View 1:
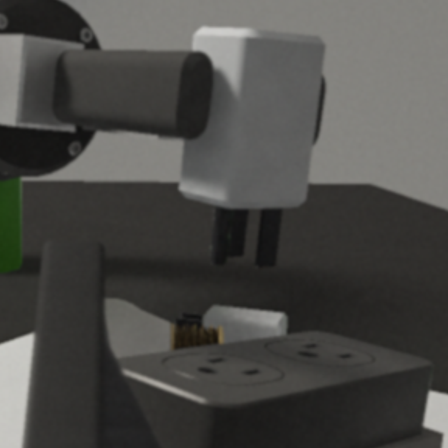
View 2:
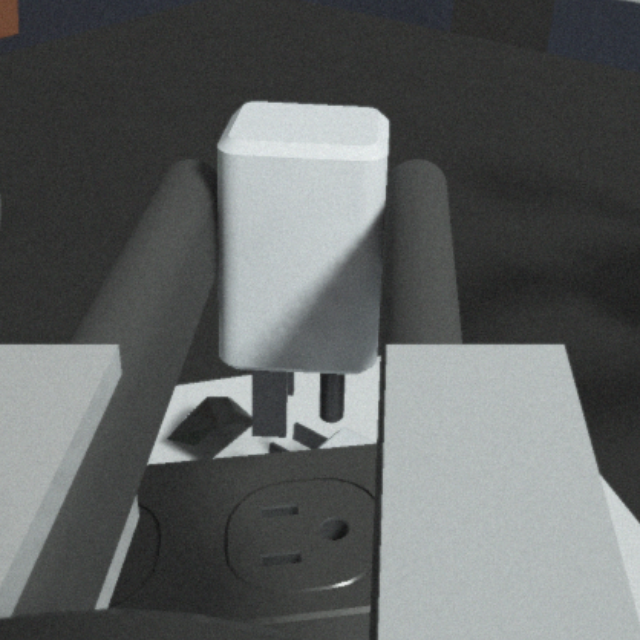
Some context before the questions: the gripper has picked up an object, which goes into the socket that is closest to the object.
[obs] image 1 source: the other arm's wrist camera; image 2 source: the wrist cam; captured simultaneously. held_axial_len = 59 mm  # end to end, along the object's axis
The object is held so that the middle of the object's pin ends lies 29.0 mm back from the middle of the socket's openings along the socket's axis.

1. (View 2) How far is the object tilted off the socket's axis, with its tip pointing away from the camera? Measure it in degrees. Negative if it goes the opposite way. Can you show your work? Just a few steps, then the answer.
If it were straight, the object would be seen about 52° from end-on
It's seen about 54° from end-on
Its tail end leans 54 - 52 = 2° away from the camera, so its tip points towards the camera
Answer: -2
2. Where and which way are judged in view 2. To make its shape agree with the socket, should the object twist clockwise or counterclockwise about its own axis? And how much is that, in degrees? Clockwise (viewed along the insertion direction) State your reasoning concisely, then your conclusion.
Across its tip, its midline runs from x=257, y=413 to x=343, y=417
Matched to the socket, that would run from x=257, y=417 to x=343, y=413
So it's rolled about 9° clockwise
Answer: counterclockwise, 9°
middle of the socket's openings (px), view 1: x=223, y=368
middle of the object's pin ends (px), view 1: x=234, y=262
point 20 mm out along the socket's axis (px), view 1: x=232, y=296
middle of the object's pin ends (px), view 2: x=300, y=415
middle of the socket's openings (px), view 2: x=305, y=531
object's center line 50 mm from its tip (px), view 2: x=306, y=173
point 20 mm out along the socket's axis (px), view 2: x=302, y=450
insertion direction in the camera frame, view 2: [-0.01, 0.94, 0.35]
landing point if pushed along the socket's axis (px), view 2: x=304, y=534
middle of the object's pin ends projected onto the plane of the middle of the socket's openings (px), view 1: x=221, y=367
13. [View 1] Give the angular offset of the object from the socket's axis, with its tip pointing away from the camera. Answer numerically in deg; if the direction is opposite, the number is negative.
+3
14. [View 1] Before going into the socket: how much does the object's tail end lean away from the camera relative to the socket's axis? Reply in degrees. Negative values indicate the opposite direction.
-3
